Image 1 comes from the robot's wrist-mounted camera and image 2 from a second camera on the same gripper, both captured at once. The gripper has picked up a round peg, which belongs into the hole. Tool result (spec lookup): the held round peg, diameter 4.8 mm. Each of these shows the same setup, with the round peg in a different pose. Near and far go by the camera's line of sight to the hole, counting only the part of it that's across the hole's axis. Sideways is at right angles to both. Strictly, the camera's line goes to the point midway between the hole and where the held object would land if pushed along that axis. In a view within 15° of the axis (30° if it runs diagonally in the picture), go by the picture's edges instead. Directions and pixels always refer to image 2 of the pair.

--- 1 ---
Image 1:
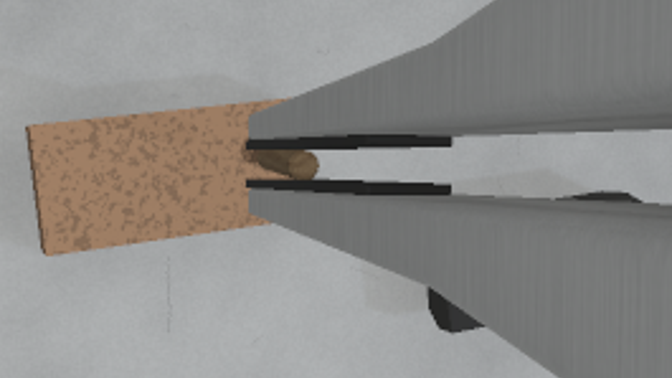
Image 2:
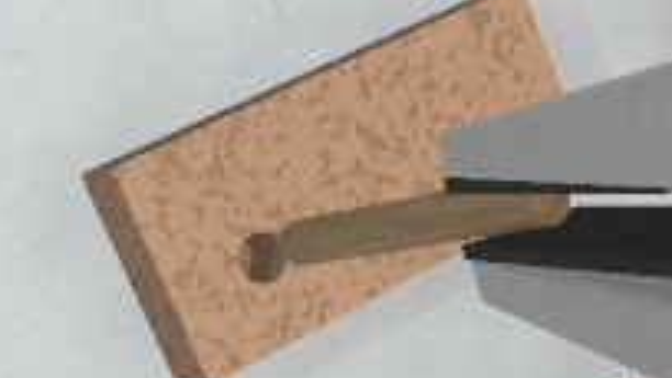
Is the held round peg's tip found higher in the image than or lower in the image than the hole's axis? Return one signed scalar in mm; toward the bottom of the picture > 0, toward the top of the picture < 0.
-1.4
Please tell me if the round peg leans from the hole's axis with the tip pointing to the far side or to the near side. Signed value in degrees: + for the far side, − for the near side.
-10
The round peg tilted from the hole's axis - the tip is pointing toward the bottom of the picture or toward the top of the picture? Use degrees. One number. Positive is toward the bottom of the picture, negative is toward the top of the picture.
4

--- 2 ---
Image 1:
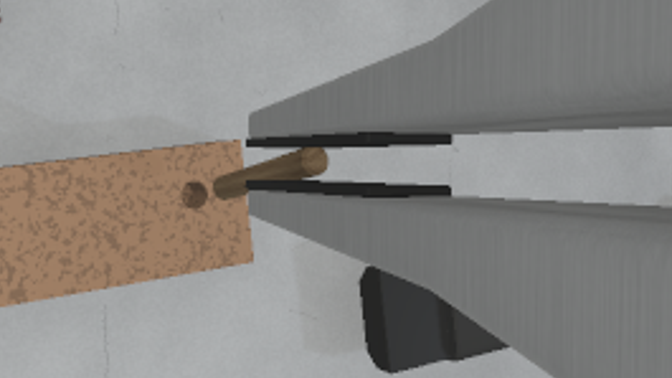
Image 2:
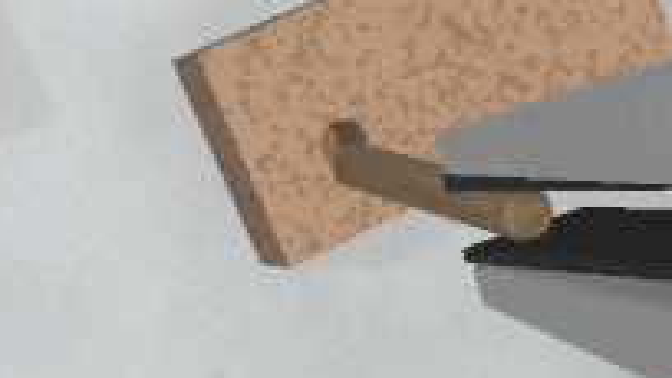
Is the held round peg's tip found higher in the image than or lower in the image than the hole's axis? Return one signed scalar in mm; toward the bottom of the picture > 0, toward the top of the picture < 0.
2.2
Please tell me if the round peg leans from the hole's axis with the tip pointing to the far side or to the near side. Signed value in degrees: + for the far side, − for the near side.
-2
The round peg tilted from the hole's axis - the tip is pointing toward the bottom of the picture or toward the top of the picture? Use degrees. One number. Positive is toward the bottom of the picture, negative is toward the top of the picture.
-8

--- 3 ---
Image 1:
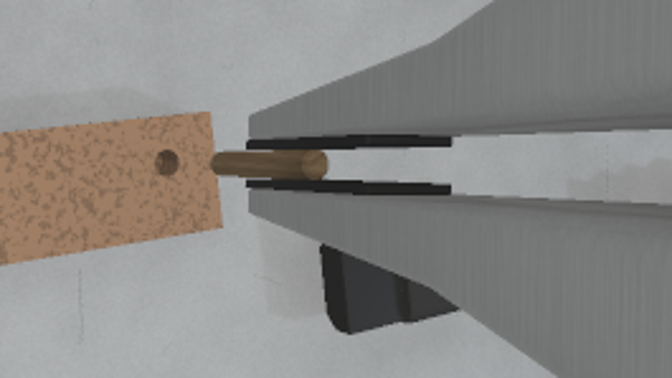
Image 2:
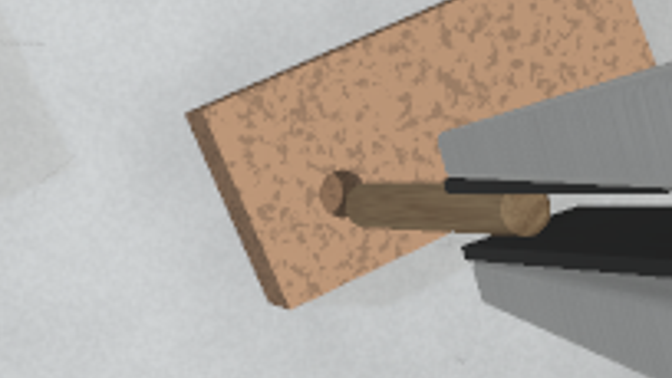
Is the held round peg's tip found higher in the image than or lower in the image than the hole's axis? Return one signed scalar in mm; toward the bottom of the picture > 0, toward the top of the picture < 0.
1.2
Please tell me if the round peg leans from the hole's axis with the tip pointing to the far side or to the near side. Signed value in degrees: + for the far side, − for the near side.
-4
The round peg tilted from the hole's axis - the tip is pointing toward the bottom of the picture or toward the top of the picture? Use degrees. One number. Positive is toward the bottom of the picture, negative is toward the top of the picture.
1

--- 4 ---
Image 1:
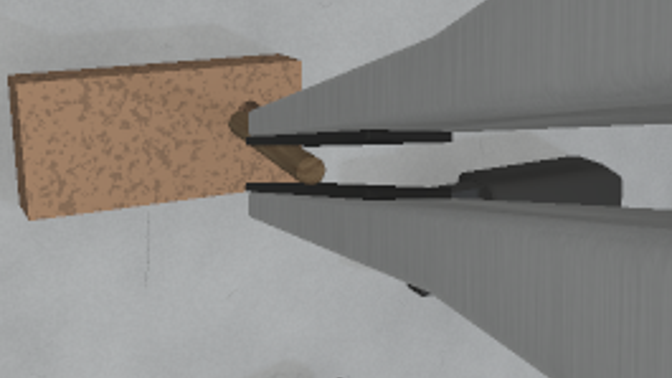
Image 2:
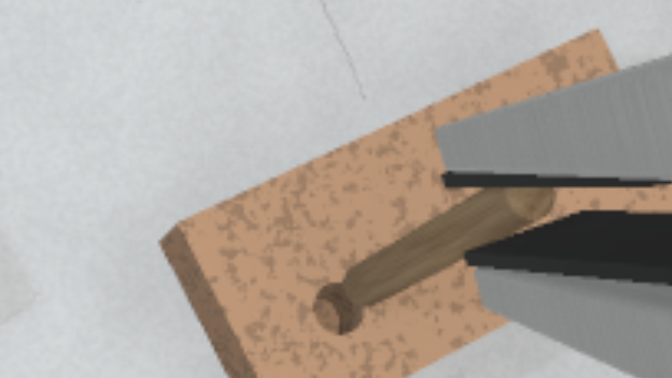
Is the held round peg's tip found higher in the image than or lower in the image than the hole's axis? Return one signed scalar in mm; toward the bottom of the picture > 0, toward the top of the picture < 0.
-0.8
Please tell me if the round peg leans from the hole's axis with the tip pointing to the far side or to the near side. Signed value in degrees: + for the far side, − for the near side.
-5
